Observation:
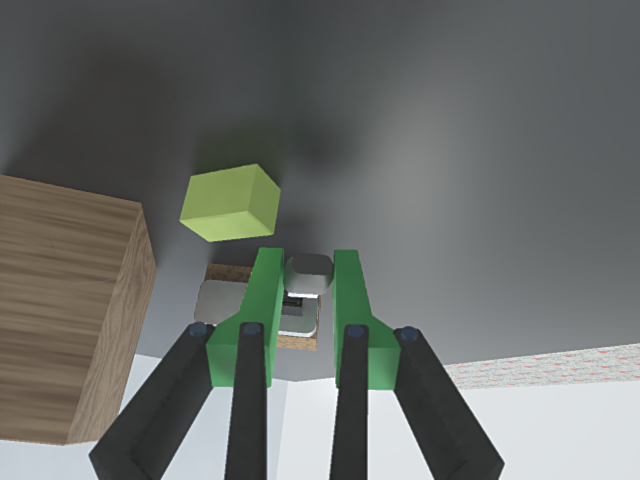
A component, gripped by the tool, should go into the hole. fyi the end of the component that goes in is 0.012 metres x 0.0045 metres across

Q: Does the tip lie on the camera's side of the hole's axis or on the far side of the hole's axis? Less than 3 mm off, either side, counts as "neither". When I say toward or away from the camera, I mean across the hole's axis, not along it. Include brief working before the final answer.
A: Tip at (302, 291), hole at (286, 297)
Gap along the axis ≈ 30.7 mm
Pushed straight in, it lands at (304, 312)
Its miss has a component of 17.0 px towards the camera
Scale that way ≈ 2.02 px/mm
Offset = 17.0 / 2.02 = 8.4 mm
Answer: camera's side
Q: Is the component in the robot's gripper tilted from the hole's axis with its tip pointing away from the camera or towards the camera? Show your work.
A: Tip at (302, 291)
30 mm back along its center line: (311, 265)
If it were straight, that would be at (299, 264)
The difference has a component of 2.5 px towards the camera
At about 2.66 px/mm, that's 2.5 / 2.66 = 0.9 mm
Its tail end leans asin(0.9 / 30) = 2° that way, so its tip points away from the camera
Answer: away
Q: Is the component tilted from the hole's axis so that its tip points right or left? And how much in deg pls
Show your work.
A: Tip at (302, 291)
30 mm back along its center line: (311, 265)
If it were straight, that would be at (299, 264)
The difference has a component of 11.4 px right
At about 2.86 px/mm, that's 11.4 / 2.86 = 4.0 mm
Its tail end leans asin(4.0 / 30) = 8° that way, so its tip points left
Answer: left, 8°
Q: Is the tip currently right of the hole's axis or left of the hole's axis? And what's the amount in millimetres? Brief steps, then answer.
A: Tip at (302, 291), hole at (286, 297)
Gap along the axis ≈ 30.7 mm
Pushed straight in, it lands at (304, 312)
Its miss has a component of 15.3 px right
Scale that way ≈ 2.09 px/mm
Offset = 15.3 / 2.09 = 7.3 mm
Answer: right, 7.3 mm
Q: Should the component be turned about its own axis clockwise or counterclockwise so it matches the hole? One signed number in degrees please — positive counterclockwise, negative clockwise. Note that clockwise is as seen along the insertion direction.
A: -5
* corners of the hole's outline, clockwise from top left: (274, 291), (300, 293), (299, 304), (272, 301)
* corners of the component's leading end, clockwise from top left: (288, 285), (317, 287), (316, 298), (287, 296)
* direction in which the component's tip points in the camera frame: [-0.14, 0.41, 0.90]
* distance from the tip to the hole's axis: 11.1 mm
